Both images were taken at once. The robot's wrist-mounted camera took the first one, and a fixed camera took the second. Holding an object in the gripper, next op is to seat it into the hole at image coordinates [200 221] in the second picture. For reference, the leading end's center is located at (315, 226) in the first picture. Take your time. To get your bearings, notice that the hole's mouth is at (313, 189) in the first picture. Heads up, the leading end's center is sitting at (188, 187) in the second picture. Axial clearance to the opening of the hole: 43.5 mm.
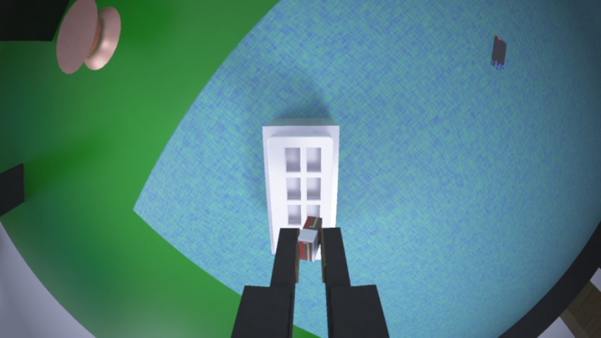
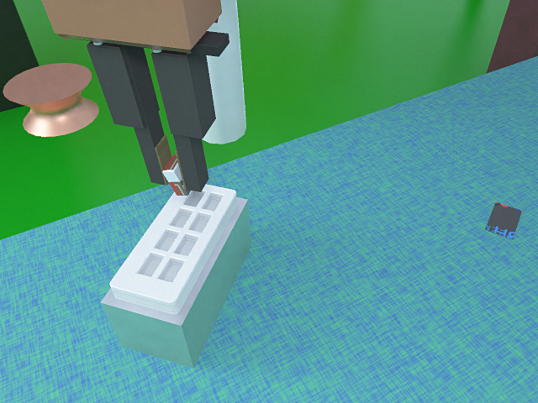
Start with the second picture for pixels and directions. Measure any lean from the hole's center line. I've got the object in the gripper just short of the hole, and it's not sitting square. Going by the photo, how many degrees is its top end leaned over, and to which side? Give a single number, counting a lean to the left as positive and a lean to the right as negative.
15.4°
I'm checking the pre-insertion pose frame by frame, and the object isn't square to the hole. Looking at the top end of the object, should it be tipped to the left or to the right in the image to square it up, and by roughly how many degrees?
To the right, about 15.4°
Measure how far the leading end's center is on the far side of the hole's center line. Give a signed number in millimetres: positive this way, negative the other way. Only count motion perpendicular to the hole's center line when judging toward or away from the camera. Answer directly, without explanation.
-7.4
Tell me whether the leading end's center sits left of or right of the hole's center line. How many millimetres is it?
left, 4.2 mm
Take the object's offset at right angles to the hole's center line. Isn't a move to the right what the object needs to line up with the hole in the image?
Yes
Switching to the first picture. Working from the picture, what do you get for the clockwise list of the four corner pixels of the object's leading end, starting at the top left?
(309, 216), (321, 217), (320, 236), (310, 234)
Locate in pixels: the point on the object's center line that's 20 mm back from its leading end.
(307, 246)
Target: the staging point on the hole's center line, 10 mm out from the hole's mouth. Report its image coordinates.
(314, 194)
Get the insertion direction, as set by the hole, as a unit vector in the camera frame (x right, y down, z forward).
[0.03, -0.32, 0.95]
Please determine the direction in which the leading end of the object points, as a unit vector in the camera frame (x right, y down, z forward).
[0.28, -0.40, 0.87]
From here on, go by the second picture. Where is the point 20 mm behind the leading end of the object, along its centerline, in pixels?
(176, 167)
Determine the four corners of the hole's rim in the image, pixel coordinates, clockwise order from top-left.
(198, 211), (212, 214), (201, 231), (188, 228)
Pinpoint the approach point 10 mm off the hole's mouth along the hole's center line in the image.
(198, 212)
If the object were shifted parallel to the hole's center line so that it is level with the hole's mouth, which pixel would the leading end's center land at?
(196, 229)
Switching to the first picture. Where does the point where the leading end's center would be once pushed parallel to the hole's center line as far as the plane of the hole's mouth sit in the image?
(314, 198)
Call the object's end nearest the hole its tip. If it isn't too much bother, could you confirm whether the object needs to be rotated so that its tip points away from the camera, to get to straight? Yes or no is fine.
Yes
